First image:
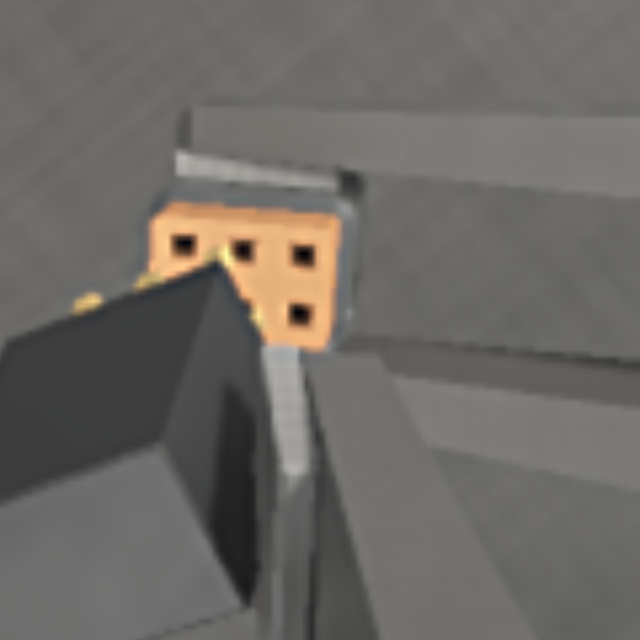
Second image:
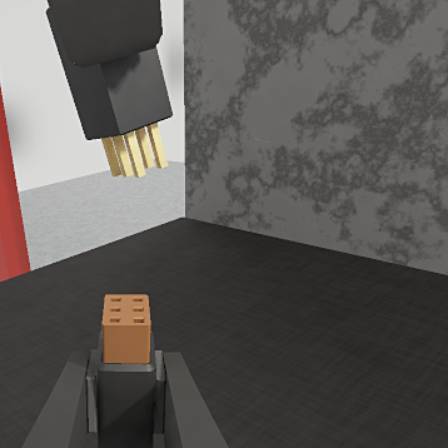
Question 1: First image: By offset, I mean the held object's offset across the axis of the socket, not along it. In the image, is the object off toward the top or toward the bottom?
Top
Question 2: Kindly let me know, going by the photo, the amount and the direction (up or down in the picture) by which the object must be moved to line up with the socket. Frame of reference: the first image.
Down, 2.4 mm
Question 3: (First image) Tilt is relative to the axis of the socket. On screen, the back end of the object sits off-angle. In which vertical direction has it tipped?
Down
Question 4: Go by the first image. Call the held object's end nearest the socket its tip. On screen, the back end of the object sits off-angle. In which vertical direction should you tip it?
Up
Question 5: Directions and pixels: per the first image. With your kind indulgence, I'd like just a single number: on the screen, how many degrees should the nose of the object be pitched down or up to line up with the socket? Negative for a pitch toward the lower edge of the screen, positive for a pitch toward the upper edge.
-17°
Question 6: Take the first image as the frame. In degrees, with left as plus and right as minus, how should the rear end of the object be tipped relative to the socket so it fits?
-2°
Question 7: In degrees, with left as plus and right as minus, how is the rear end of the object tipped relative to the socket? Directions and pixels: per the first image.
+2°
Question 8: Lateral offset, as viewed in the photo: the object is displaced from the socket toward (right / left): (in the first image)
Left
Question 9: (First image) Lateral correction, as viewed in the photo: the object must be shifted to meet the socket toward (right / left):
Right
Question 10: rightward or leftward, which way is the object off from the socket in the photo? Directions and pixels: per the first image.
leftward
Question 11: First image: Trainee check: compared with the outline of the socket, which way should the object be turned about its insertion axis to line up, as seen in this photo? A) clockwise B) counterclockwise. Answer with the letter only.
A
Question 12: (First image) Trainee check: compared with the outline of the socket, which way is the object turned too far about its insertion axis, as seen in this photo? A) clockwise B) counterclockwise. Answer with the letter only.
B
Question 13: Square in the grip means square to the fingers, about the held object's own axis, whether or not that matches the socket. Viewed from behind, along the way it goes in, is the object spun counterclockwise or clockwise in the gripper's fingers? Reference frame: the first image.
counterclockwise
